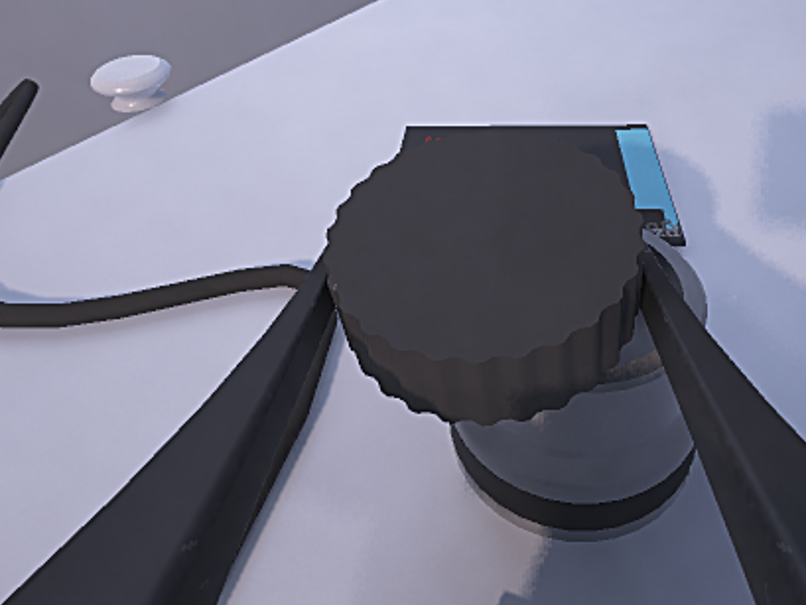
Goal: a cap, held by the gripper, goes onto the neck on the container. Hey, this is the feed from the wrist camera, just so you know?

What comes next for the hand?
Swing the cap's upper end 3° to the right and 6° further from the camera, pivoting on its bottom. Move the cap 16.5 mm to the right and 5.2 mm further from the camera. Then push it straight on.
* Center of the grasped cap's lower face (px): [490, 288]
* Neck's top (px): [578, 285]
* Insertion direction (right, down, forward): [0.03, 0.85, 0.53]
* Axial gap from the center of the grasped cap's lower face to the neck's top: 3.4 mm
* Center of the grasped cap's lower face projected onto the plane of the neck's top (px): [490, 302]
